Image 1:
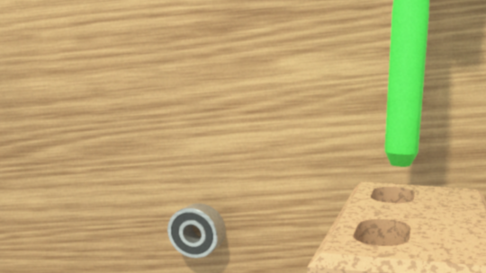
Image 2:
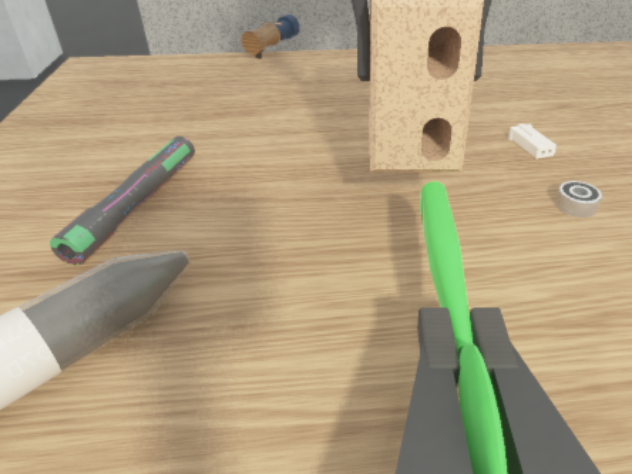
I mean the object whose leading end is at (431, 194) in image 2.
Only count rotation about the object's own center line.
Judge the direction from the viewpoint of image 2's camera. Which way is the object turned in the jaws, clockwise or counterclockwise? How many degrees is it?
counterclockwise, 1 deg
